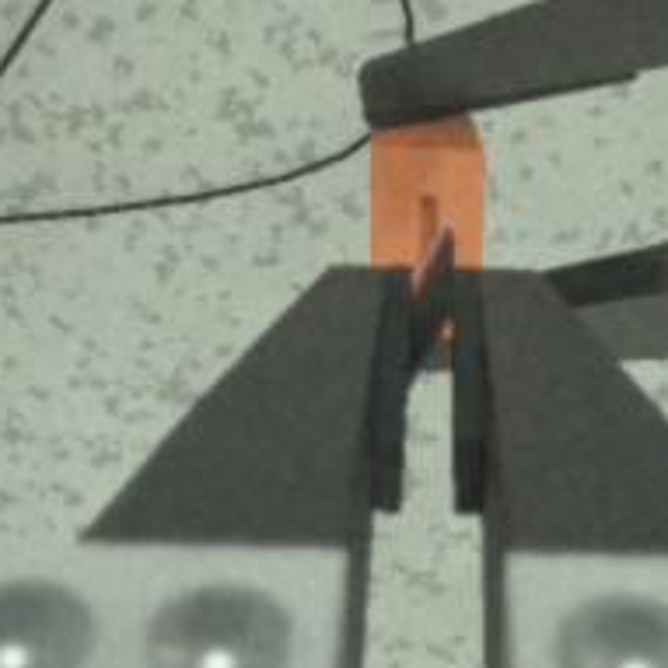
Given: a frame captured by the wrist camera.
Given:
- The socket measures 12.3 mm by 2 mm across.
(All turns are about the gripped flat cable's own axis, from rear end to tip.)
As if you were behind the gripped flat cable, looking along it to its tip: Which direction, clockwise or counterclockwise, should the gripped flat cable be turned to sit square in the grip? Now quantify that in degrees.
27.3 degrees counterclockwise

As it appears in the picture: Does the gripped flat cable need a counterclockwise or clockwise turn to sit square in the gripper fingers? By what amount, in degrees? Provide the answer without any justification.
27.3 degrees counterclockwise

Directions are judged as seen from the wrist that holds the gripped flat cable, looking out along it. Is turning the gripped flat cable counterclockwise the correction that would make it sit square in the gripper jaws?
Yes
